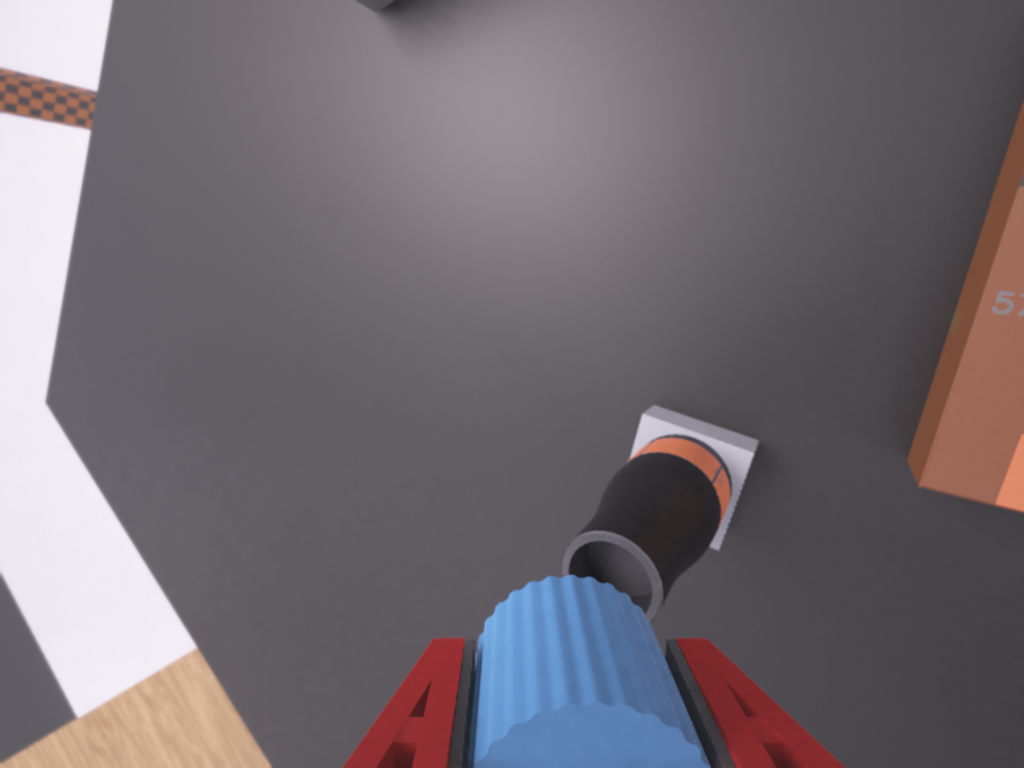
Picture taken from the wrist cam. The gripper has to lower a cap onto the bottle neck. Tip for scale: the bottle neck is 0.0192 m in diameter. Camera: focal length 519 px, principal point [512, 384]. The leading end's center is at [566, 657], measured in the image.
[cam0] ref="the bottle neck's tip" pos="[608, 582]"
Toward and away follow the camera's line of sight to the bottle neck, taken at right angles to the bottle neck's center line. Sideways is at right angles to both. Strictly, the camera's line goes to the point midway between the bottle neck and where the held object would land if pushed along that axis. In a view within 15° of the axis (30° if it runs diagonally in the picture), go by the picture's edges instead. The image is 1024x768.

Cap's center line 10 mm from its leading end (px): [575, 715]
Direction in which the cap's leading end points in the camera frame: [0.00, -0.17, 0.99]
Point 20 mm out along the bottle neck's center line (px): [560, 650]
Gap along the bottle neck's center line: 23 mm
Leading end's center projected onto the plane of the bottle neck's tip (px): [621, 577]

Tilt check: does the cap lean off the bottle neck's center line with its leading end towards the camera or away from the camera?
Away

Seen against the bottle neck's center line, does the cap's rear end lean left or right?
Right

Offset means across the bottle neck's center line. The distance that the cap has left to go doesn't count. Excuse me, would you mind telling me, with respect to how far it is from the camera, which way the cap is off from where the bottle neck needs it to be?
Too near the camera

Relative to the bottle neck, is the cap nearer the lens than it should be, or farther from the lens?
Nearer
